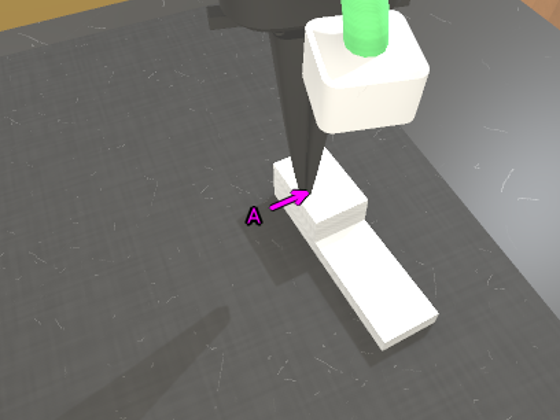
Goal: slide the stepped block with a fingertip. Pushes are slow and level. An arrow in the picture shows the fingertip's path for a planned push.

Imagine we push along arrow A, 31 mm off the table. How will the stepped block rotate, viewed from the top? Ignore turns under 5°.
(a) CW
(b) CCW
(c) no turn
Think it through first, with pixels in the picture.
The push goes from (272, 207) to (305, 193).
In the picture, it goes mostly right.
The center of mass is at (335, 222). Projected to the push's height, it's at (336, 208).
The push's line passes above the center of mass.
Pushing right, above the center of mass, turns it clockwise.
Answer: a
